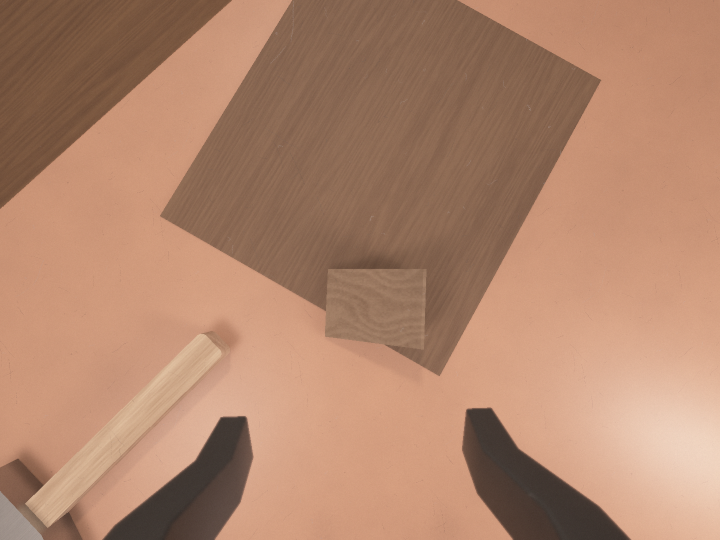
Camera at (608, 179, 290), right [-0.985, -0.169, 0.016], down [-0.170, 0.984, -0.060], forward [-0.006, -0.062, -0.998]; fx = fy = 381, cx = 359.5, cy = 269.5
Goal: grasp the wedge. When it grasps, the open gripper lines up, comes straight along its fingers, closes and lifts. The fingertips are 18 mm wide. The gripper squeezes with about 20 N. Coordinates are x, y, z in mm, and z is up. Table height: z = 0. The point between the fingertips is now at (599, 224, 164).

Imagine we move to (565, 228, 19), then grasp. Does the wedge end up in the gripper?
No.

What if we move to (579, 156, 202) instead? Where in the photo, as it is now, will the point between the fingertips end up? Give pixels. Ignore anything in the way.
(491, 220)

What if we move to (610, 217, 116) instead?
(335, 375)

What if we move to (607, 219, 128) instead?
(339, 388)
